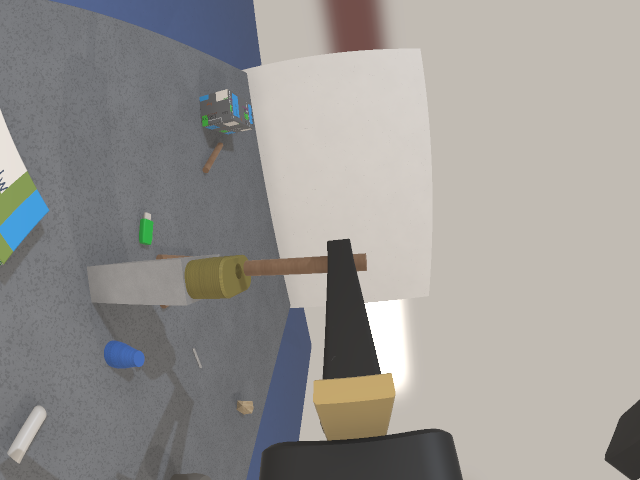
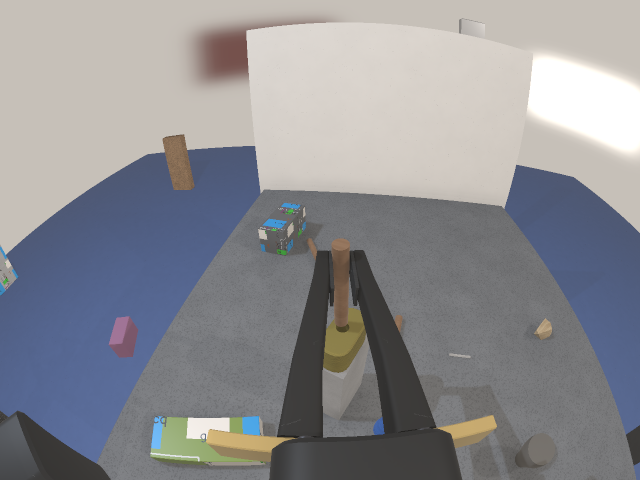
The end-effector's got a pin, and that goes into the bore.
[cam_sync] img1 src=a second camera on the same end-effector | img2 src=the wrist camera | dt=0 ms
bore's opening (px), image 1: (238, 271)
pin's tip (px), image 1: (247, 268)
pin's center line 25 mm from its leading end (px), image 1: (280, 266)
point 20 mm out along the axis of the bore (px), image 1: (265, 269)
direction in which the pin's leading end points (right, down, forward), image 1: [-0.97, 0.07, 0.22]
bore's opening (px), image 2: (342, 327)
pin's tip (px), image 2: (341, 321)
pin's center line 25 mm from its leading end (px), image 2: (341, 302)
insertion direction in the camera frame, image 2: [0.02, 0.83, 0.56]
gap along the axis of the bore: 6.6 mm
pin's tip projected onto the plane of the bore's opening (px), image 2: (340, 326)
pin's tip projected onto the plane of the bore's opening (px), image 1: (238, 268)
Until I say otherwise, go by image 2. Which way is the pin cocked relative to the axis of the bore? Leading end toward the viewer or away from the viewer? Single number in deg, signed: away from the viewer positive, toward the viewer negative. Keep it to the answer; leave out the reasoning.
6
